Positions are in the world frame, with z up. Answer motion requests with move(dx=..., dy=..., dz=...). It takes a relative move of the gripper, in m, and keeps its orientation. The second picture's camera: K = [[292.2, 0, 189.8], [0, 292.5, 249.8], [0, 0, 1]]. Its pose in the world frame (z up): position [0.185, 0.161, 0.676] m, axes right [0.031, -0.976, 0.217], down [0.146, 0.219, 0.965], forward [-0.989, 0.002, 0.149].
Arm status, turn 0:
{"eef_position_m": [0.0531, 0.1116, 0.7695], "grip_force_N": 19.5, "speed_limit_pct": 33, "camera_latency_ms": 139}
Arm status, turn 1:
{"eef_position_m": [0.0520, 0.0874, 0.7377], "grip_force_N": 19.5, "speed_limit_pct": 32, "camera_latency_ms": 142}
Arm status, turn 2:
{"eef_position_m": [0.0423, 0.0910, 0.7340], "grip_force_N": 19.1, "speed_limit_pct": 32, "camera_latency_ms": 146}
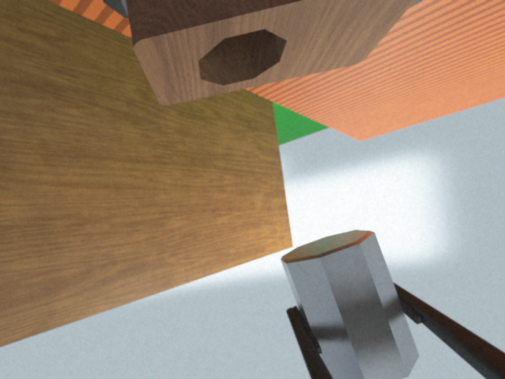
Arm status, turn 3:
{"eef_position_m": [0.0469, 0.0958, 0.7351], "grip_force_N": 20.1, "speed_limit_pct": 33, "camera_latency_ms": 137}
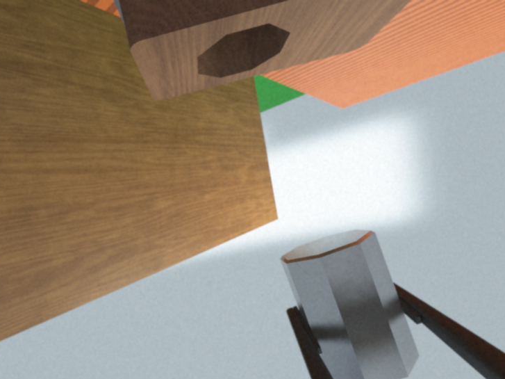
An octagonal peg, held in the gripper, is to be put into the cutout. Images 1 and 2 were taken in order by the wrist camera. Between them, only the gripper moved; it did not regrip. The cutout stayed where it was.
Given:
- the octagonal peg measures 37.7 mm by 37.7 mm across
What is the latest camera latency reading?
137 ms
